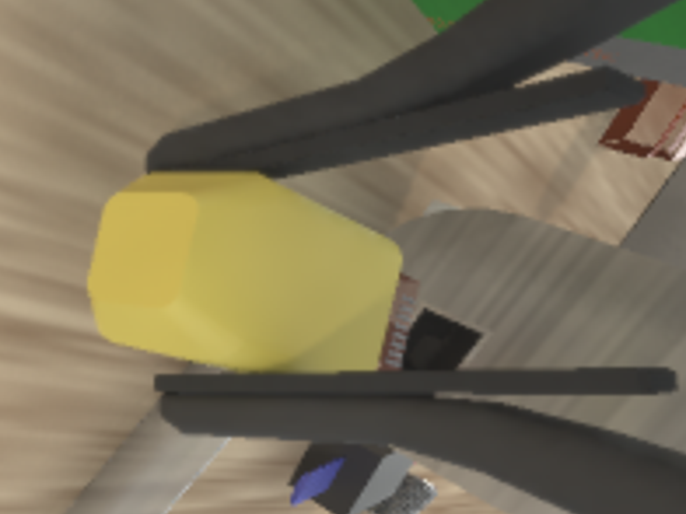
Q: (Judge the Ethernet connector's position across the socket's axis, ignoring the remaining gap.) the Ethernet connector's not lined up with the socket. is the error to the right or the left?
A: to the right
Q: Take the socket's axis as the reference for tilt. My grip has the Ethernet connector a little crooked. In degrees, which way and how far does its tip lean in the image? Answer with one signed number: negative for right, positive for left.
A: -3°
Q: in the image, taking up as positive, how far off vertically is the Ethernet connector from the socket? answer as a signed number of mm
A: +1.3 mm
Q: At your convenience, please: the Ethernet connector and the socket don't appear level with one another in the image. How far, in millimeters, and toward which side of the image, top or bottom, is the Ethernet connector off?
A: Toward the top, 1.3 mm
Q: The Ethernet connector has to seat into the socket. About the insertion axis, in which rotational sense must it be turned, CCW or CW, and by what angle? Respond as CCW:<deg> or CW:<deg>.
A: CW:21
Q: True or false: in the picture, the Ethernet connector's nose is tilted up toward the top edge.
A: False
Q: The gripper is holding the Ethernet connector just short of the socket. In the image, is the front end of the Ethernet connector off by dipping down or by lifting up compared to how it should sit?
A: down
